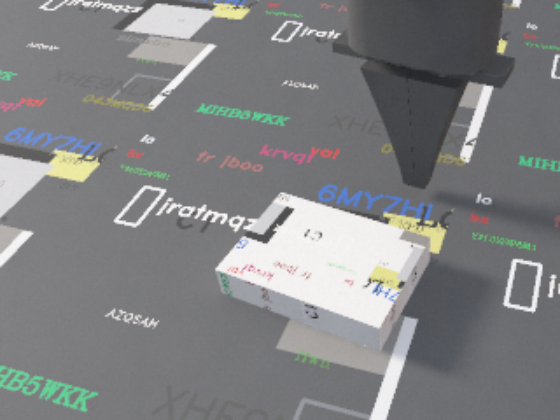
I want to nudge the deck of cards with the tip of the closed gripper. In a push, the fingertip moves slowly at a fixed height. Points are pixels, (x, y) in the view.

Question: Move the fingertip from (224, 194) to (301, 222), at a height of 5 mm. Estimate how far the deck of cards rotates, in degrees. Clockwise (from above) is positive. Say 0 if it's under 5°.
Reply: 10

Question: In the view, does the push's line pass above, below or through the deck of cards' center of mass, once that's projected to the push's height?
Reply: Above it

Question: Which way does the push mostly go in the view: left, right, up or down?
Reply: right
